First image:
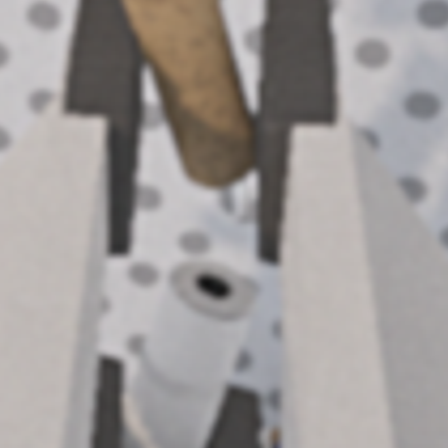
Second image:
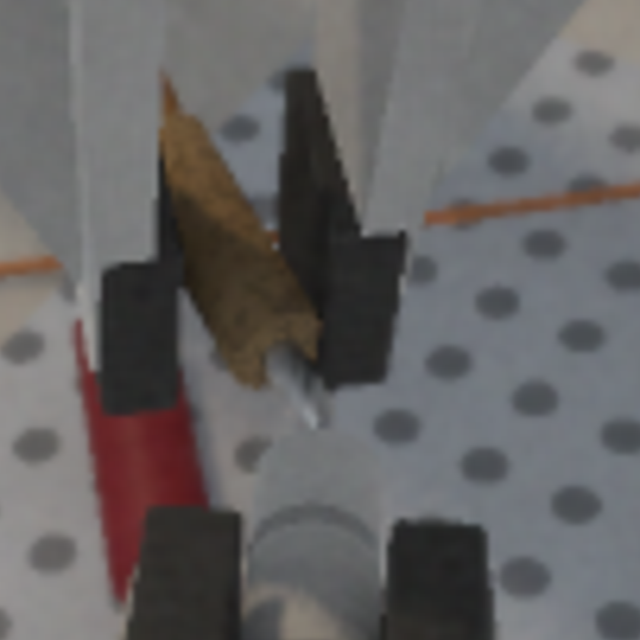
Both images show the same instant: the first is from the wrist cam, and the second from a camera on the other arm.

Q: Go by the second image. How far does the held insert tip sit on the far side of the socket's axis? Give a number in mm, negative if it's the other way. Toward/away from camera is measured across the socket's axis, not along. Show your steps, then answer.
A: The second image: leading end at [323, 426], socket at [319, 475]
The first image: leading end at [237, 209], socket at [213, 286]
Let g be the gap along the axis, d the offset away from the second image's camera, and s the offset to the right in the second image
s ≈ 0.1 mm
In the second image it looks 3.8 mm out along the axis: 0.63 g - 0.78 d = 3.8
In the first image it looks 7.9 mm out along the axis: 0.83 g + 0.55 d + 0.13 s = 7.9
Solving: g = 8.3 mm, d = 1.8 mm
Answer: 1.8
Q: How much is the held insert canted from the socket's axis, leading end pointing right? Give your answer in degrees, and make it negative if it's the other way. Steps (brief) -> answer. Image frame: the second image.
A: Leading end at [323, 426]
30 mm back along its center line: [168, 163]
If it were straight, that would be at [335, 219]
The difference has a component of 165.6 px left
At about 11.44 px/mm, that's 165.6 / 11.44 = 14.5 mm
Its rear end leans asin(14.5 / 30) = 29° that way, so its leading end points right
Answer: 29
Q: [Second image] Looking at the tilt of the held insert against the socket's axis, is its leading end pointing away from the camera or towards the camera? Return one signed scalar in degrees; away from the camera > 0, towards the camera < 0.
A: 17
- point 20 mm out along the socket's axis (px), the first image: [273, 121]
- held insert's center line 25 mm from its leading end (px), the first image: [182, 30]
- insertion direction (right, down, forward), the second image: [-0.04, 0.58, -0.81]
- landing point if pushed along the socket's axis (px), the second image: [318, 495]
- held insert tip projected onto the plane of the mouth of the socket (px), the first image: [213, 275]
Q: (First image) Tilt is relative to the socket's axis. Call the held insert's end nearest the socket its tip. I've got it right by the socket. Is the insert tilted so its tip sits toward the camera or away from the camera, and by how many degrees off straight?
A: Tip away from the camera, 23°
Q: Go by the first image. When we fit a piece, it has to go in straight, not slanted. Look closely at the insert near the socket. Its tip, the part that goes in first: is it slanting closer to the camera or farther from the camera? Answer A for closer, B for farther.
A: B
